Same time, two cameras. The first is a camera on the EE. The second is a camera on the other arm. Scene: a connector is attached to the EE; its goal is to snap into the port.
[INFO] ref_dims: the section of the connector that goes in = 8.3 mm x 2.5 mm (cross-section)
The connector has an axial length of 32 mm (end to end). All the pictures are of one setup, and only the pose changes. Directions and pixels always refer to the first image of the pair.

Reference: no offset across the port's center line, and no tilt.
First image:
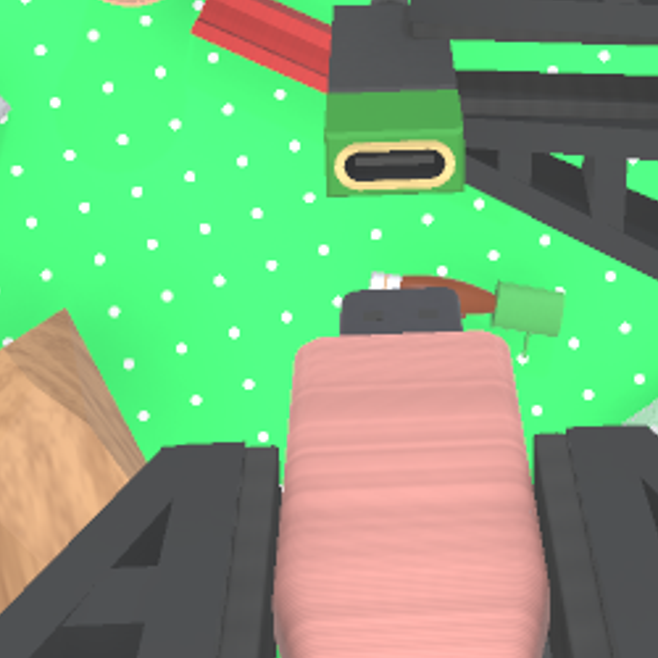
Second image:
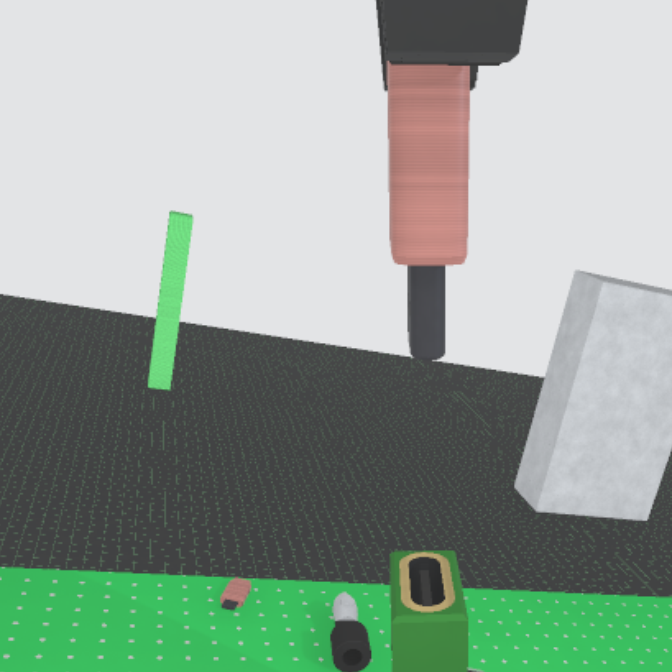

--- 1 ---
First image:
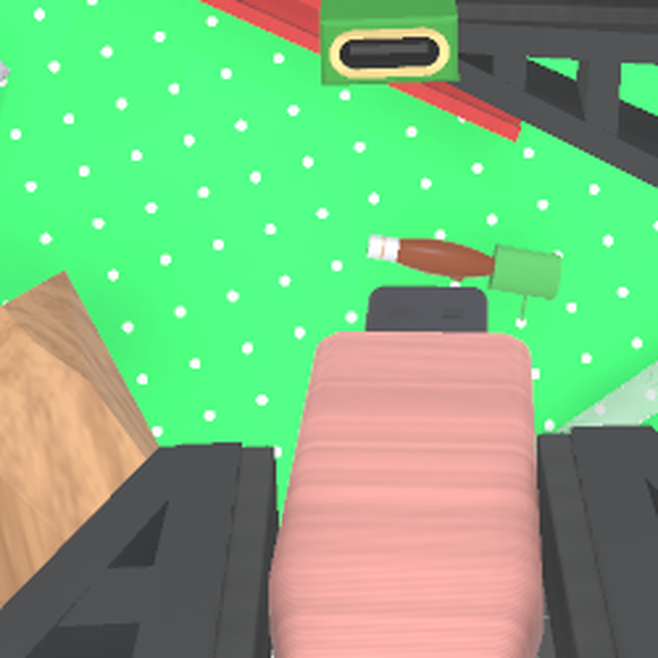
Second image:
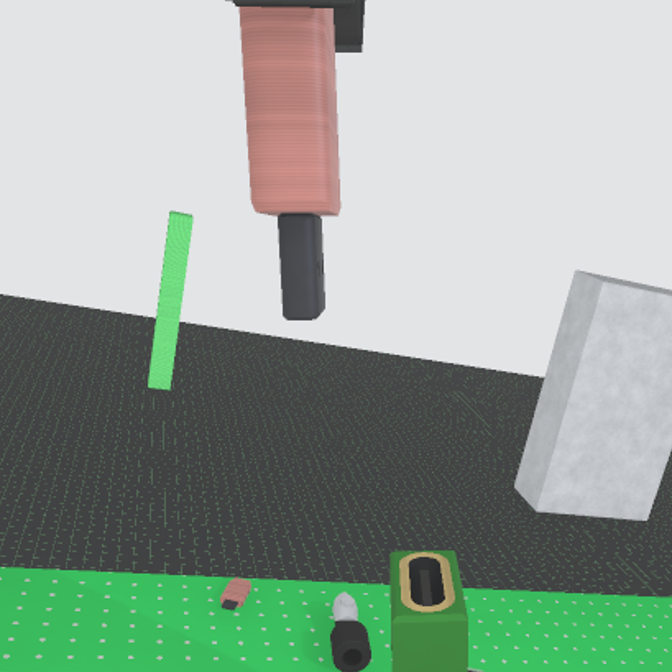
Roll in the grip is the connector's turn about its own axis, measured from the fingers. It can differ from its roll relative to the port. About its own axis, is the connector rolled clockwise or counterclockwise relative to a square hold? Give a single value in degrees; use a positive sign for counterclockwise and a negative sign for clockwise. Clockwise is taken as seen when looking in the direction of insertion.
0

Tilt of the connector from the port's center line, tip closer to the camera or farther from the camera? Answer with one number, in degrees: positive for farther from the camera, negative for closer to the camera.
0

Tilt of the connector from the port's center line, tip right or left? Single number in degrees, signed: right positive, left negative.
+5

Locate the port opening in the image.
[389, 52]

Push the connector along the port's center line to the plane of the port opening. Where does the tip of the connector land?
[416, 146]

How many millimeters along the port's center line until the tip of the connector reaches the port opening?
23 mm

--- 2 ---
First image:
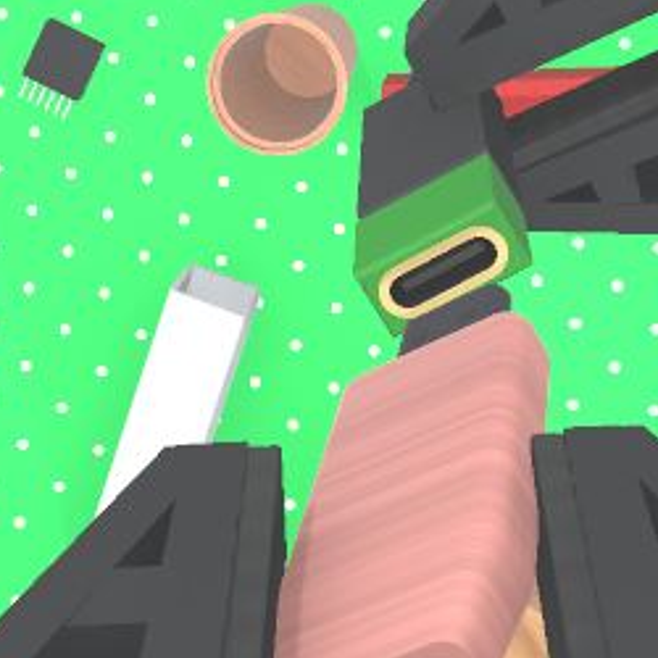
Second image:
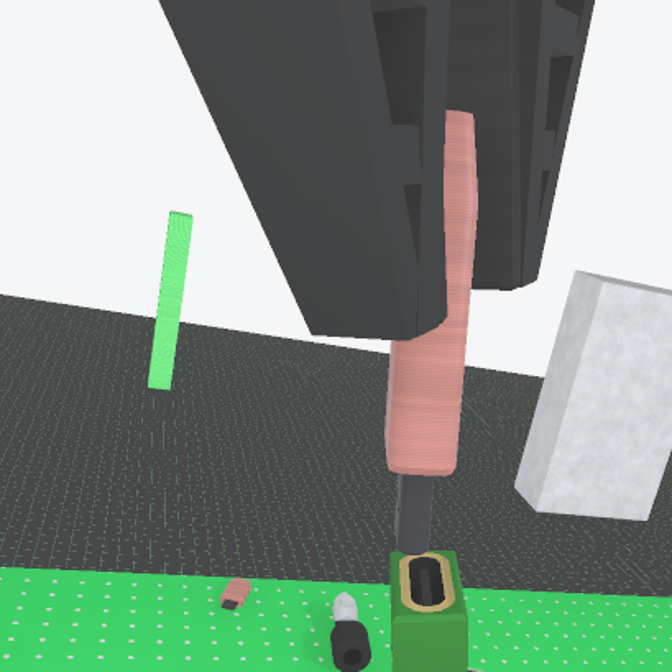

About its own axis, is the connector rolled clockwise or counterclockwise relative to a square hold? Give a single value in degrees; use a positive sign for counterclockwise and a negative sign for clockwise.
+29

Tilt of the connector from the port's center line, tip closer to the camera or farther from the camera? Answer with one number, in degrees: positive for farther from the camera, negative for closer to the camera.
+1

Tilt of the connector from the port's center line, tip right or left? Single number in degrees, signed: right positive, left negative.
+9

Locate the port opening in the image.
[443, 272]

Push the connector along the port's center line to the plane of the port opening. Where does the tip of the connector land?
[455, 284]

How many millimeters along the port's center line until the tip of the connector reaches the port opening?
4 mm

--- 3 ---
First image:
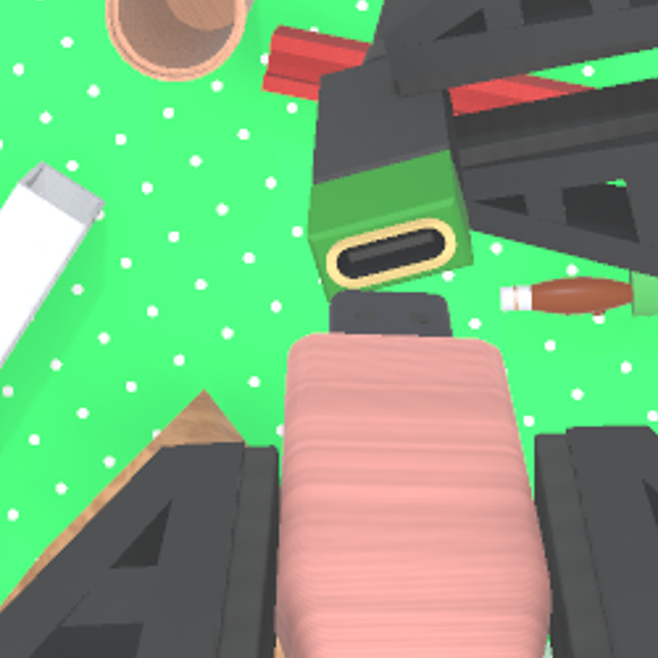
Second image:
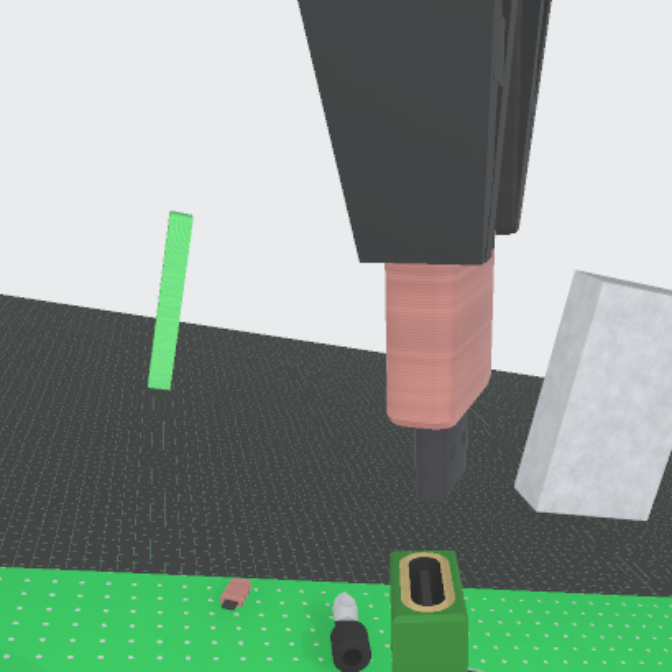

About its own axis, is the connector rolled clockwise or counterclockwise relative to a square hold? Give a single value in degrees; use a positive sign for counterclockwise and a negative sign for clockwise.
-6

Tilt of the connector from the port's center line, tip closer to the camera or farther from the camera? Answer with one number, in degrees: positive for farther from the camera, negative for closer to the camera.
+1

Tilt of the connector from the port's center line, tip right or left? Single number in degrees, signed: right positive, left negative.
-2

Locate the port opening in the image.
[390, 253]

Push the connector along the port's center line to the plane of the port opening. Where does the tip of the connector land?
[387, 238]

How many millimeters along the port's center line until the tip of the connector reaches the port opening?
9 mm

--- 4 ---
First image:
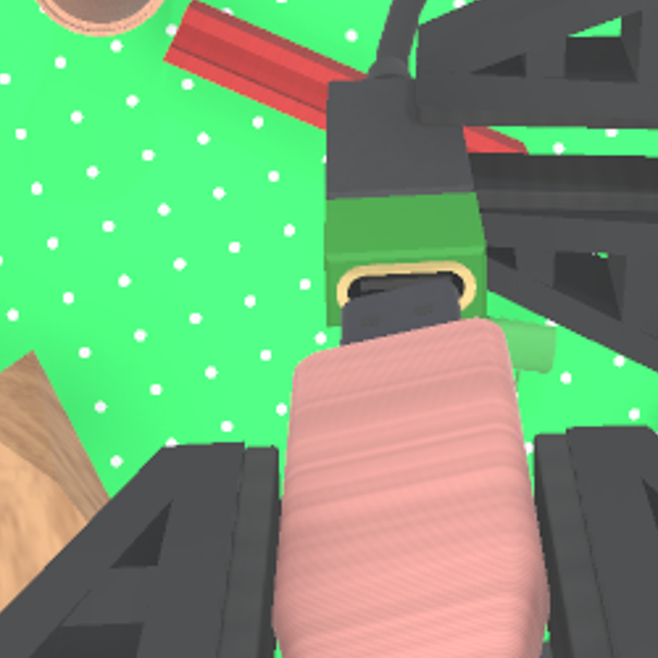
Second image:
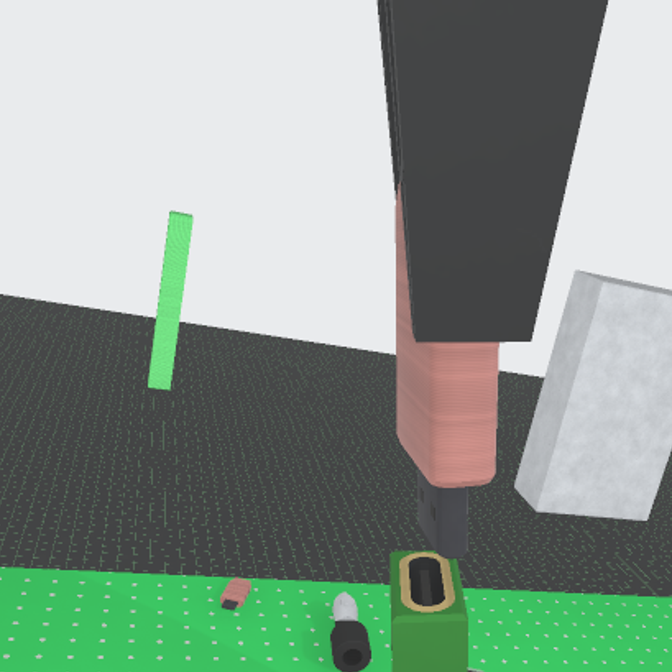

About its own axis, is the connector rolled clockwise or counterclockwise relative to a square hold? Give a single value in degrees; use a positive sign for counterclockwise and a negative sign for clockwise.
+11

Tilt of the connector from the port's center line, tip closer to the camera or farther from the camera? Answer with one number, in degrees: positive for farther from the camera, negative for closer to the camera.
0

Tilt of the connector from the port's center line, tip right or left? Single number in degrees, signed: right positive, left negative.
+1

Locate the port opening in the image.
[406, 289]

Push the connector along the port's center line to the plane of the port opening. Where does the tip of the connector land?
[397, 273]

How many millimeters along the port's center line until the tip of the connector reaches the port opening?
3 mm
